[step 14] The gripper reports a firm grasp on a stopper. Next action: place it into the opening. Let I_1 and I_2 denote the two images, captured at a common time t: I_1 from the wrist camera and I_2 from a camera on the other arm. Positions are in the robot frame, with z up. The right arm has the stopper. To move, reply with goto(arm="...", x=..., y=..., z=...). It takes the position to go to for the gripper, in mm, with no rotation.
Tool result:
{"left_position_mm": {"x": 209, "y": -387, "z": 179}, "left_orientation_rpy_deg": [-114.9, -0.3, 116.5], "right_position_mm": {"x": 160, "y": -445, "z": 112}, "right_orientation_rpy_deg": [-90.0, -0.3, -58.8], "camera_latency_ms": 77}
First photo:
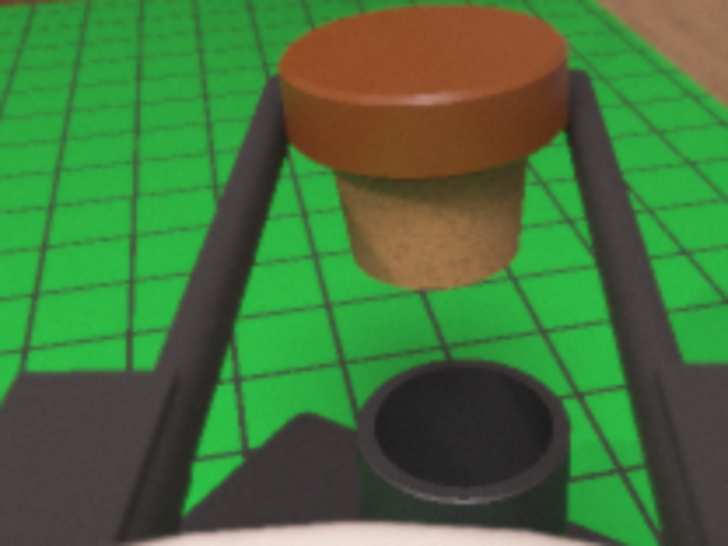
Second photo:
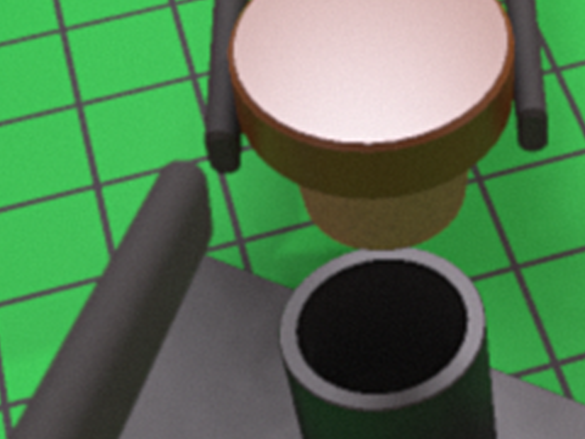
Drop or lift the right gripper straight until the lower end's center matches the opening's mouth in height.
goto(arm="right", x=160, y=-445, z=76)
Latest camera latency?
77 ms
